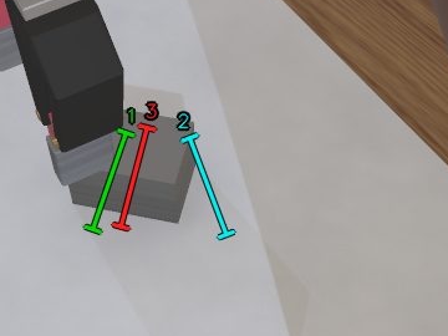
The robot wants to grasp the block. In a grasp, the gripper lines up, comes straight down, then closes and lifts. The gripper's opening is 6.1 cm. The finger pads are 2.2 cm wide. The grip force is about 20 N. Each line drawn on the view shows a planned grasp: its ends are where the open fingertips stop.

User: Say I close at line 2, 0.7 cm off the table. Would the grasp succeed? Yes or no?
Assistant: No
